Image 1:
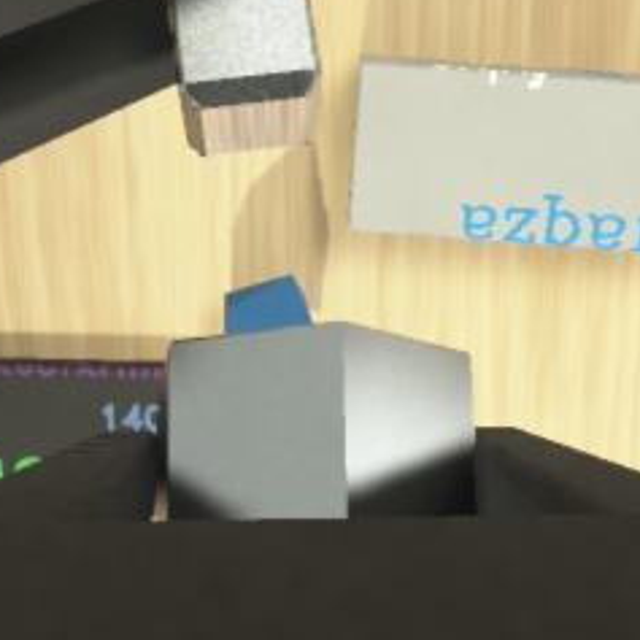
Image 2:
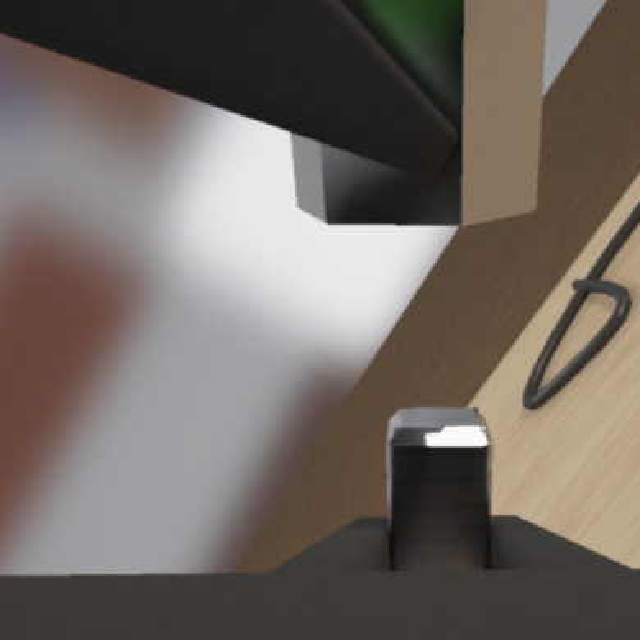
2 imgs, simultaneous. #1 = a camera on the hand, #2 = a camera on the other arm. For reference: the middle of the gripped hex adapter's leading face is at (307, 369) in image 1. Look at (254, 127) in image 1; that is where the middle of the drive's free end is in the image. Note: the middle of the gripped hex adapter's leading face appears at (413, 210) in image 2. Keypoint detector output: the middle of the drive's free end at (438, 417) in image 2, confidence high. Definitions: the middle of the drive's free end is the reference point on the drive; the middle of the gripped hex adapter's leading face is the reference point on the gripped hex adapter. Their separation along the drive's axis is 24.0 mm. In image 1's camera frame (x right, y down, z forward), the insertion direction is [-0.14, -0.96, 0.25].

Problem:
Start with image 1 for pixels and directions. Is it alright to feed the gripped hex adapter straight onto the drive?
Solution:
Not yet. Swing the gripped hex adapter's rear end 7° to the right, pivoting on its leading end. Roll it 10° anticlockwise, as seen from its rear end. Shift the gripped hex adapter 1.6 mm to the left and 2.7 mm away from the viewer. Then push it straight on.
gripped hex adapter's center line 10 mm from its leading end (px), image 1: (309, 486)
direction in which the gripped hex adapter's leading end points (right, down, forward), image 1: [-0.02, -0.97, 0.25]
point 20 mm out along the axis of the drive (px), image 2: (438, 247)
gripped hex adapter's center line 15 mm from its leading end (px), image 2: (410, 59)
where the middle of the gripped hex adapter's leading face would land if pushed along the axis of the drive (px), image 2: (416, 414)
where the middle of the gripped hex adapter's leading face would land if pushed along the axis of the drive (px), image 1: (270, 111)
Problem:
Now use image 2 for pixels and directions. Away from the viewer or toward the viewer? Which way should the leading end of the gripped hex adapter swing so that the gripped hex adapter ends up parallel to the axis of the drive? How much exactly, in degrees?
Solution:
toward, 7°
